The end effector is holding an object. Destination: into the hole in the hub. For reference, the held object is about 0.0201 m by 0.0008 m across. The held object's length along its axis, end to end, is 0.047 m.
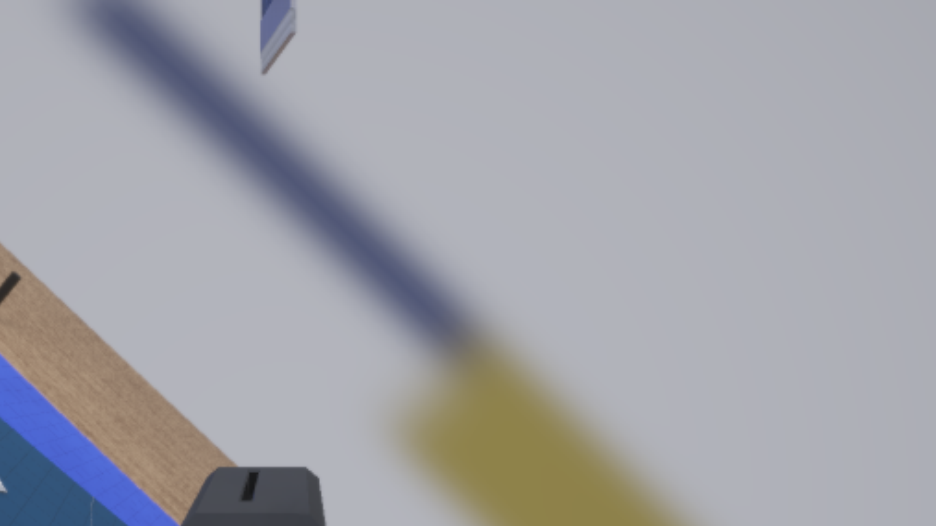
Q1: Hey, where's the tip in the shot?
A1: (277, 55)

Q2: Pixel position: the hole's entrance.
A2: (250, 483)

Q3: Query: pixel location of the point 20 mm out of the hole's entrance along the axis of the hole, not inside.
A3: (249, 353)

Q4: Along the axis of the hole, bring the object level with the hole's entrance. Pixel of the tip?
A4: (275, 483)

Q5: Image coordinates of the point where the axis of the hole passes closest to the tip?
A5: (251, 54)

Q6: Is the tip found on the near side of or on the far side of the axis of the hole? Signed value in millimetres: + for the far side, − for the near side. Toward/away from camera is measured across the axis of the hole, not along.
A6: 0.2

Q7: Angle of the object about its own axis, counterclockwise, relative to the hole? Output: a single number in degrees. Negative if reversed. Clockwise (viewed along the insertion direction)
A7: 14
